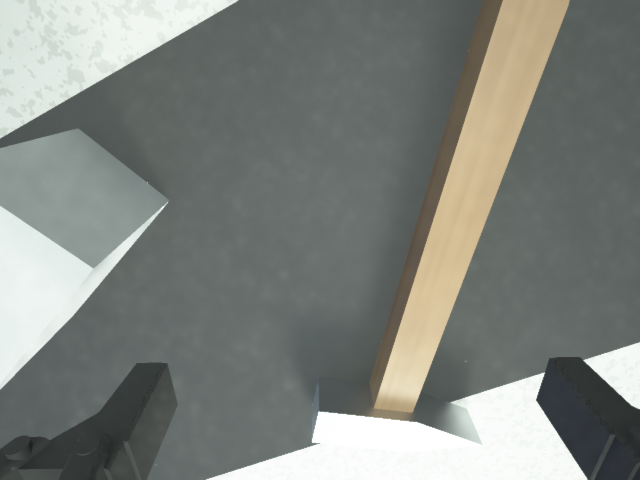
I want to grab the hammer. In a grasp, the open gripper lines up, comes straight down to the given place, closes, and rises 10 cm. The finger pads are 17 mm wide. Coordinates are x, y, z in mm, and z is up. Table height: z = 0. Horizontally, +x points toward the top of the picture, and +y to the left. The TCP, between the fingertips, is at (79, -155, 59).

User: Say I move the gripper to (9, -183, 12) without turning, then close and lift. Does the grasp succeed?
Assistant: Yes.

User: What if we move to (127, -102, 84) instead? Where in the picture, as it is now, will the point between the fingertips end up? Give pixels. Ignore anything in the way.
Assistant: (80, 294)

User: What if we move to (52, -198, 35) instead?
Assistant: (458, 386)
